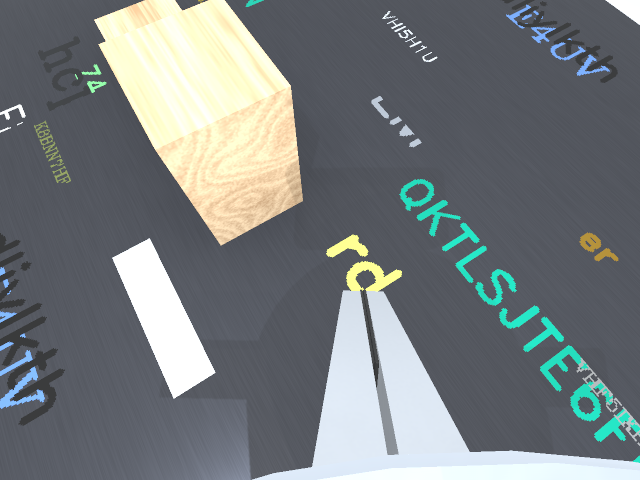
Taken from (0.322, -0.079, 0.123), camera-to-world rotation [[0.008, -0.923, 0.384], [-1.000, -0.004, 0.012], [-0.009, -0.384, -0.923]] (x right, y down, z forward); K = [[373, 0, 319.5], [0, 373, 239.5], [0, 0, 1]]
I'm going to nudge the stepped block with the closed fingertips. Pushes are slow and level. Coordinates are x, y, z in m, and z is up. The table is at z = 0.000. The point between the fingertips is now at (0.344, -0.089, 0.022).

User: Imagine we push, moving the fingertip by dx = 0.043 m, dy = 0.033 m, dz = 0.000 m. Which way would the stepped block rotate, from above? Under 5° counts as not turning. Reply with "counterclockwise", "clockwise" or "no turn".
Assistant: no turn

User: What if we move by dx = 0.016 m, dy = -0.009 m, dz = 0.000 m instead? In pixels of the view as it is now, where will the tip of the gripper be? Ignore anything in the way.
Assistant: (392, 250)

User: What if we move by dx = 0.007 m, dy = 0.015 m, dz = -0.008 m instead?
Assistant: (307, 288)
